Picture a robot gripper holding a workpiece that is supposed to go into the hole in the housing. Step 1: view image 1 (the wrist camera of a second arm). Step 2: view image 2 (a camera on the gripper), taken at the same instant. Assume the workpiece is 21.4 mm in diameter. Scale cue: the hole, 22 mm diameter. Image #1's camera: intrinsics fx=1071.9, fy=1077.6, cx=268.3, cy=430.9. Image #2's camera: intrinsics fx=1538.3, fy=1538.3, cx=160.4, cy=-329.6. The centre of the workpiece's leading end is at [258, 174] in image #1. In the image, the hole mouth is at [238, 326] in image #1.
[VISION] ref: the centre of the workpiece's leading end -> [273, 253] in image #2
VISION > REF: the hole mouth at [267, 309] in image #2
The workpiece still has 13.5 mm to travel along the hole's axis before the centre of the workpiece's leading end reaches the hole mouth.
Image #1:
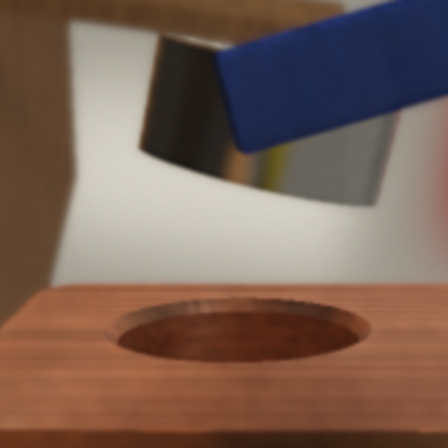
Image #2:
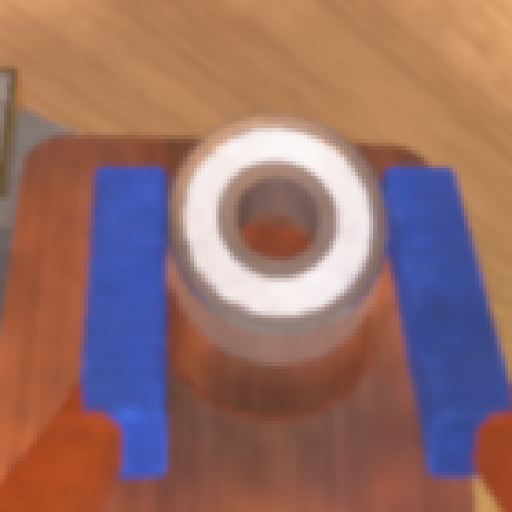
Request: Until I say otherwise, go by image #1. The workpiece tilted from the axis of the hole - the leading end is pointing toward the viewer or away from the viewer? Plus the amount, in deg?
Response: 0.9 deg away
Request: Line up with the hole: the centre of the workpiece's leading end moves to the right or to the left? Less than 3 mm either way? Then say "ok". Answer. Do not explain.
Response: ok
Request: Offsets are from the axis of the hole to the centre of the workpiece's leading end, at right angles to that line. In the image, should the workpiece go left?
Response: Yes
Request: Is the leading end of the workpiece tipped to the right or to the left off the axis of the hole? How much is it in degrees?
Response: 13.1 deg left
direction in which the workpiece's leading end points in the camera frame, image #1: [-0.22, 0.92, 0.33]
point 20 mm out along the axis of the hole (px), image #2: [275, 197]
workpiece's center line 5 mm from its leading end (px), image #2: [275, 234]
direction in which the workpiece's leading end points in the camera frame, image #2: [0.02, 0.65, 0.76]
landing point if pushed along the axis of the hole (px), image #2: [268, 327]
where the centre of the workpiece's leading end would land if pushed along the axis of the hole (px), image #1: [259, 326]
